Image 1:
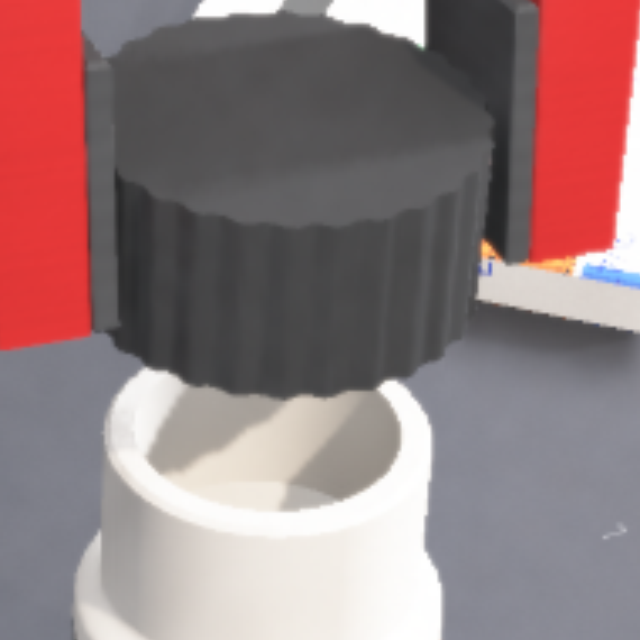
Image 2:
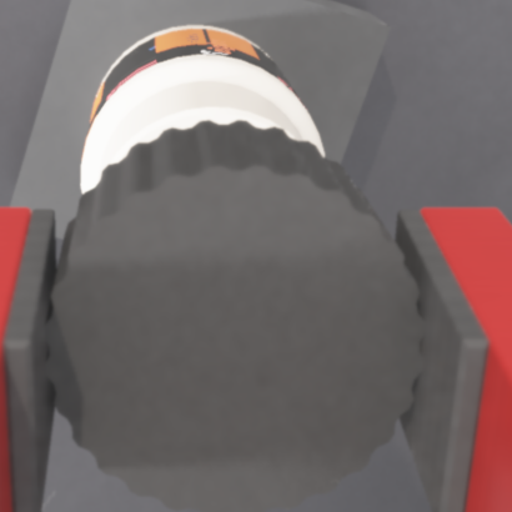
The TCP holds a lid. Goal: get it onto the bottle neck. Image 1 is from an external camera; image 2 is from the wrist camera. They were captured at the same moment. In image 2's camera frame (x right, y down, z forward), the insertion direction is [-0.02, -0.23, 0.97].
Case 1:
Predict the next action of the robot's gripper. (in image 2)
It's lined up and straight, so guide it straight on.

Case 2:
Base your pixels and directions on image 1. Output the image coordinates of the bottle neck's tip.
(268, 428)

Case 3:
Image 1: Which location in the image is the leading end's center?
(277, 281)

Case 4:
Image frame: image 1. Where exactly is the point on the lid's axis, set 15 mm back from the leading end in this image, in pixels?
(285, 141)

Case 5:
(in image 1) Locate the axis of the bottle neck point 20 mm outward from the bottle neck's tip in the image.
(279, 252)

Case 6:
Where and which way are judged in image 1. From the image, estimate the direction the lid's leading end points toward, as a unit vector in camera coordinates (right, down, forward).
[-0.08, 0.80, 0.59]

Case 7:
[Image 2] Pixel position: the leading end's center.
(221, 276)

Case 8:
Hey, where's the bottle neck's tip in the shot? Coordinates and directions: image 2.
(212, 225)

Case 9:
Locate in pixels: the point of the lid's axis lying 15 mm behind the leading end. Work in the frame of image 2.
(232, 335)

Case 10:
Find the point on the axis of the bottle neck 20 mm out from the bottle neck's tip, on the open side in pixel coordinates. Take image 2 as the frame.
(223, 287)

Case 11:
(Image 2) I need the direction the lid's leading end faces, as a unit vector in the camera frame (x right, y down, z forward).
[-0.02, -0.23, 0.97]

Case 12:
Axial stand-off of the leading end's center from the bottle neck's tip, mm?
17 mm

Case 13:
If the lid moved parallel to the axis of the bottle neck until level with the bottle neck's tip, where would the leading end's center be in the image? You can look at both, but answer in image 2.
(212, 226)

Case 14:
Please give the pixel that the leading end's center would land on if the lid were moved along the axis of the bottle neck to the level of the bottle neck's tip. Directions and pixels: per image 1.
(268, 428)
